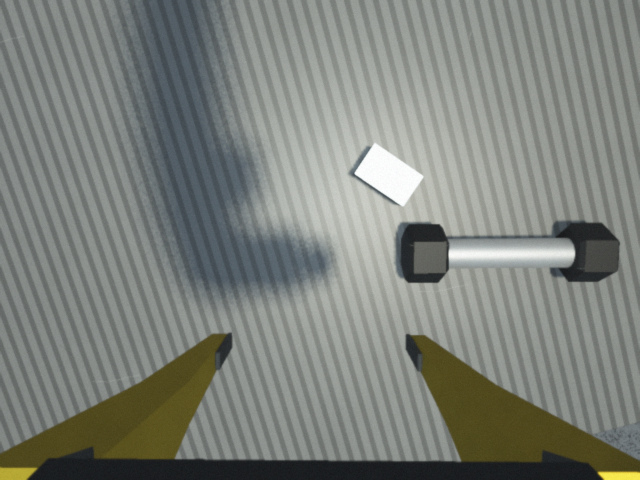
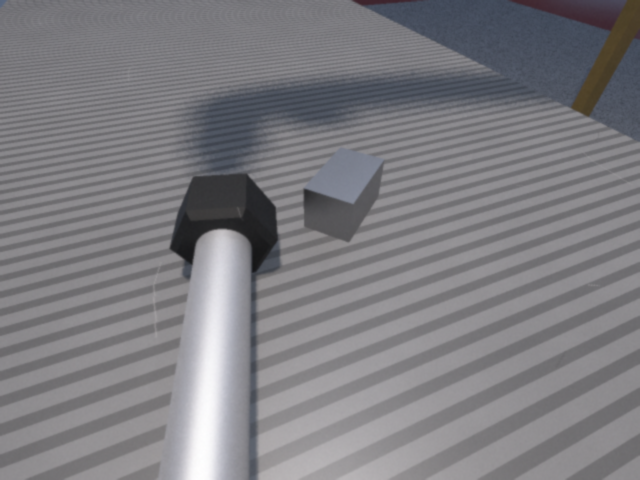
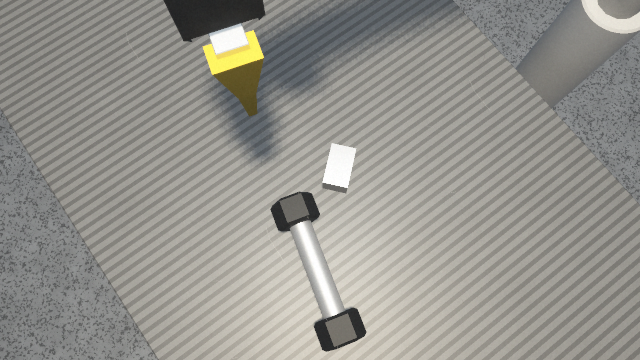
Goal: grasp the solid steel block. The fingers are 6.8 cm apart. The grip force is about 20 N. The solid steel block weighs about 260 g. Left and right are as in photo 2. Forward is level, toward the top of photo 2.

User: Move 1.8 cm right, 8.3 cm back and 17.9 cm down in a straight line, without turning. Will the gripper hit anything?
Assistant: Yes
